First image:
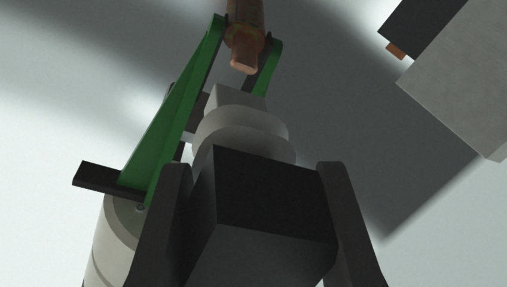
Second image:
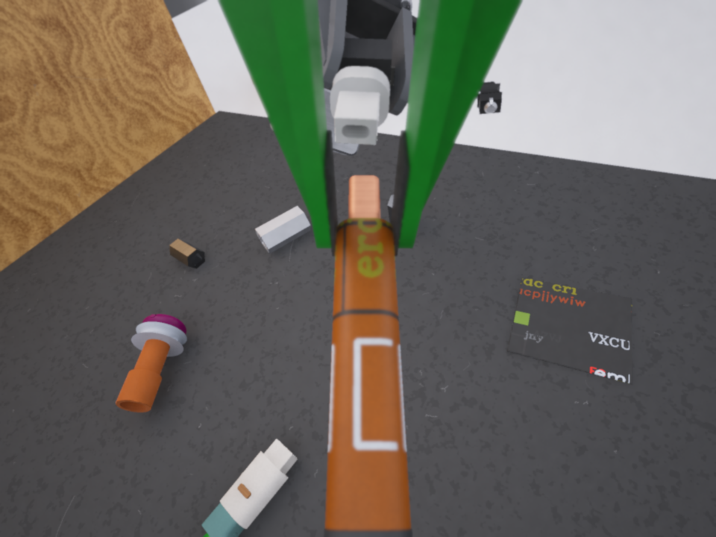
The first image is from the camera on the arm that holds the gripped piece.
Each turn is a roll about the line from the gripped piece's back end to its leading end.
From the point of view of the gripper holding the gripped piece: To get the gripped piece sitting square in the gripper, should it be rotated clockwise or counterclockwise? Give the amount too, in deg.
counterclockwise, 23.8°
